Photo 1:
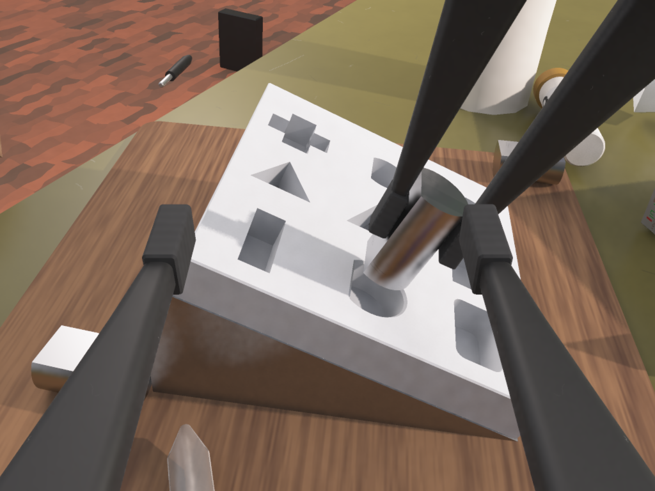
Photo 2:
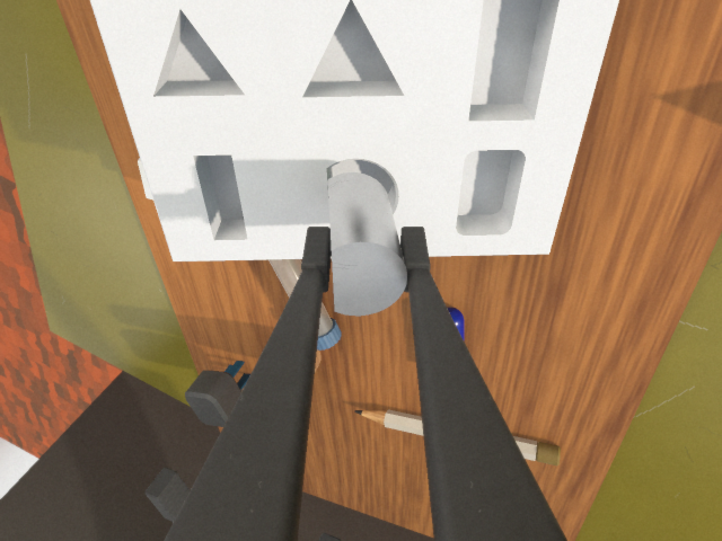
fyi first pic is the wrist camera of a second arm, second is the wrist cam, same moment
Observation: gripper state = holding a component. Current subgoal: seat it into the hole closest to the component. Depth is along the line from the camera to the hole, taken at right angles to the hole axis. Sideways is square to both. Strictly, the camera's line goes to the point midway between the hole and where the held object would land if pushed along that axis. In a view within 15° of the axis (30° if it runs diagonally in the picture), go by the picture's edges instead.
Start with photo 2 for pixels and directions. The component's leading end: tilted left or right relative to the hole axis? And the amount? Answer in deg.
4 degrees left

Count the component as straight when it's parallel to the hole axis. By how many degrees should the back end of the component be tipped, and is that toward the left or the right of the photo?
4°, toward the left.

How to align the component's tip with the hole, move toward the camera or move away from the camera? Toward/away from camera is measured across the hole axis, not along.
away

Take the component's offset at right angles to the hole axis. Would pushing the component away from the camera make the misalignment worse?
No

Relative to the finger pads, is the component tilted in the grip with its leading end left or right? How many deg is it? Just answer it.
5 degrees left

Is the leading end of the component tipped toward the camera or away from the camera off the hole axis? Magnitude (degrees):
1 degree away

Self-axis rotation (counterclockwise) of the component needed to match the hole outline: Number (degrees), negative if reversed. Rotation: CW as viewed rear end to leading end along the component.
1

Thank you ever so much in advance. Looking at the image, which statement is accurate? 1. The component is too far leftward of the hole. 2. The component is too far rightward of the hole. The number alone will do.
1

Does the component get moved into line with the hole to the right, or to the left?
right

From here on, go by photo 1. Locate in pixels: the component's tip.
x=381, y=264

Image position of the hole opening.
x=373, y=287

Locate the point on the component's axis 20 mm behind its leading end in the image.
x=410, y=227

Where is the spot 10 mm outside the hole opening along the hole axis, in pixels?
x=385, y=269

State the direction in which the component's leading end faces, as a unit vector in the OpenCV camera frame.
[-0.48, 0.69, 0.55]

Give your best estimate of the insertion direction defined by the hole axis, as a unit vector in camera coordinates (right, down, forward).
[-0.42, 0.71, 0.57]

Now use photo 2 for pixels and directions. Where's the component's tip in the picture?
x=351, y=207

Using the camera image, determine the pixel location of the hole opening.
x=356, y=197

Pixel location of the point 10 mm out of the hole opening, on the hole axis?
x=356, y=213

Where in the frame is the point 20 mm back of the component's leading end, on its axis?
x=355, y=242

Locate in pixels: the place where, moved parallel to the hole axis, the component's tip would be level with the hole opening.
x=351, y=191

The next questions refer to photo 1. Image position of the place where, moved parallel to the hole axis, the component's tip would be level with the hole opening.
x=370, y=282
